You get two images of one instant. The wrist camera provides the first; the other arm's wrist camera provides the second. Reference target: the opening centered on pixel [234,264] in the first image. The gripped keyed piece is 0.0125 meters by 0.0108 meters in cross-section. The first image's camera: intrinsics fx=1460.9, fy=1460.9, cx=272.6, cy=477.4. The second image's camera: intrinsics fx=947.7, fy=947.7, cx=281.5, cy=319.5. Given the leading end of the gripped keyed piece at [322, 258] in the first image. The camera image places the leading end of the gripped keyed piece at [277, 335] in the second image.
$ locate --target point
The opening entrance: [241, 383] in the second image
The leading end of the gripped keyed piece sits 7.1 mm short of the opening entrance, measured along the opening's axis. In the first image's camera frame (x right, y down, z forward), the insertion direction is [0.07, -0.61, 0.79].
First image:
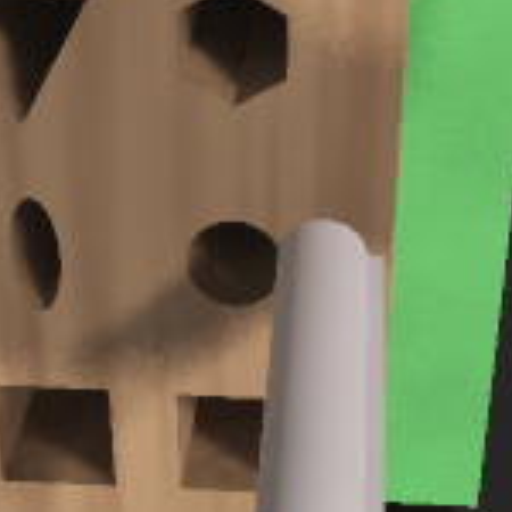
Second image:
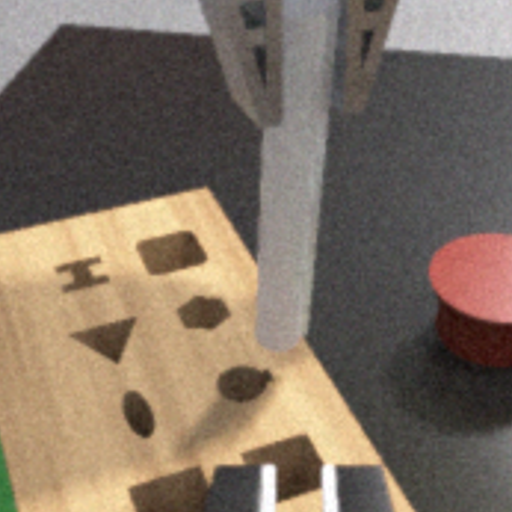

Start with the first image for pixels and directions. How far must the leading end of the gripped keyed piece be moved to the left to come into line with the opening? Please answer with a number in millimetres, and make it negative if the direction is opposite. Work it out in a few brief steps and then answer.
Tip at [322, 258], opening at [234, 264]
Gap along the axis ≈ 7.1 mm
Pushed straight in, it lands at [325, 230]
Its miss has a component of 85.3 px to the right
Scale that way ≈ 7.99 px/mm
Offset = 85.3 / 7.99 = 10.7 mm
Final answer: +10.7

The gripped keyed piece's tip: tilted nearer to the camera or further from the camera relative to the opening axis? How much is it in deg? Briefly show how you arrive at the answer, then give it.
If it were straight, the gripped keyed piece would be seen about 29° from end-on
It's seen about 35° from end-on
Its back end leans 35 - 29 = 6° further from the camera, so its tip points nearer to the camera
Final answer: Nearer, 6°

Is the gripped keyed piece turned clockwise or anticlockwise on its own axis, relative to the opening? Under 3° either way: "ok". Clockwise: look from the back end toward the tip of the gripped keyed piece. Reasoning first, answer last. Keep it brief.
Across its tip, its midline runs from [271, 251] to [374, 265]
Matched to the opening, that would run from [270, 256] to [374, 259]
So it's rolled about 7° clockwise
Final answer: Clockwise

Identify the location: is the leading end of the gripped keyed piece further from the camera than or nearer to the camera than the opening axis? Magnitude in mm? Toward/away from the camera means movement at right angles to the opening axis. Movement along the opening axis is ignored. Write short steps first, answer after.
The first image: tip at [322, 258], opening at [234, 264]
The second image: tip at [277, 335], opening at [241, 383]
Let g be the gap along the axis, d the offset away from the first image's camera, and s the offset to the right in the first image
s ≈ 10.7 mm
In the first image it looks -2.8 mm out along the axis: 0.49 g + 0.87 d - 0.05 s = -2.8
In the second image it looks 11.1 mm out along the axis: 0.71 g - 0.69 d + 0.14 s = 11.1
Solving: g = 7.1 mm, d = -6.6 mm
Final answer: Nearer, 6.6 mm
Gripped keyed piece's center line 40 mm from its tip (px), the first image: [310, 488]
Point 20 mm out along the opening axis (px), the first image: [217, 349]
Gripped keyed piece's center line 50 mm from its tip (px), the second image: [288, 166]
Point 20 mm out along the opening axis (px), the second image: [238, 320]
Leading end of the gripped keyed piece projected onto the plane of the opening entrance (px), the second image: [277, 356]

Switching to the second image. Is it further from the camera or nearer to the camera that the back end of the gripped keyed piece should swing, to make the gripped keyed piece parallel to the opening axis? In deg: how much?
Further, 5°

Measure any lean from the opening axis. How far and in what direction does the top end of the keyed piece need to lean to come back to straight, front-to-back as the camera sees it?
5° away from the camera
